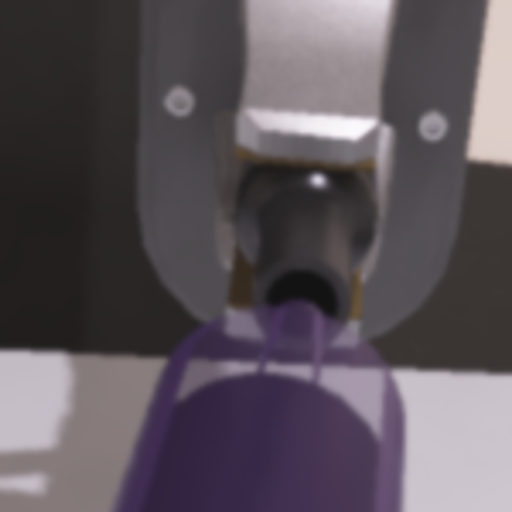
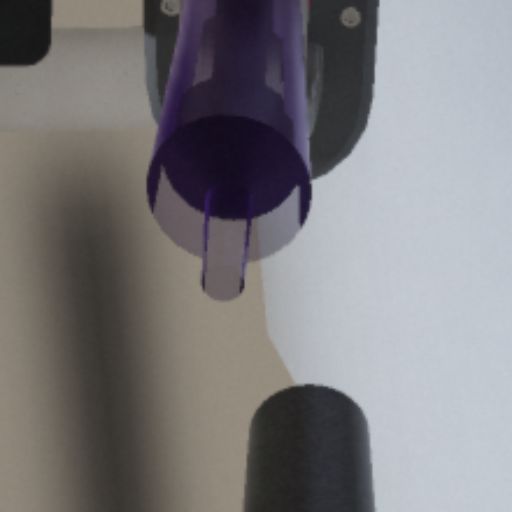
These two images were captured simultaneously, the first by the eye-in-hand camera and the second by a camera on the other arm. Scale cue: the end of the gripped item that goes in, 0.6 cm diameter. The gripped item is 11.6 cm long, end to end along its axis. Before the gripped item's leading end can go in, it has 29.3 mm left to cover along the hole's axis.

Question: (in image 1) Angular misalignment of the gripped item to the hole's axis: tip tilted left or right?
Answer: right
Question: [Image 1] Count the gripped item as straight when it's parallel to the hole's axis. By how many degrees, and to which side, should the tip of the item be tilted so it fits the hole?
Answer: 3° to the left
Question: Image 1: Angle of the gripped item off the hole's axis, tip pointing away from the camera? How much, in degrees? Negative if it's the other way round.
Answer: 1
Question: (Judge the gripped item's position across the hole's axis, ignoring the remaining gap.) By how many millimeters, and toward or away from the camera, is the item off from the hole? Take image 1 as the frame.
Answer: 10 mm toward the camera.
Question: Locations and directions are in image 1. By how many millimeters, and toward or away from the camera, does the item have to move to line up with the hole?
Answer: 10 mm away from the camera.
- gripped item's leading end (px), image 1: [298, 324]
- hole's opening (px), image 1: [301, 304]
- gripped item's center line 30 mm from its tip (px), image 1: [271, 462]
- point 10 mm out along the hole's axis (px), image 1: [299, 340]
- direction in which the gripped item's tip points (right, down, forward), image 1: [0.03, -0.50, 0.86]
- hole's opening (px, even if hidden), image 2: [309, 435]
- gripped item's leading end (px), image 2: [222, 283]
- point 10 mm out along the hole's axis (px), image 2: [309, 378]
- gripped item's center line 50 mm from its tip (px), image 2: [236, 115]
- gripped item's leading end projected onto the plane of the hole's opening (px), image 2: [202, 428]
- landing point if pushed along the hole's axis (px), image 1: [304, 219]
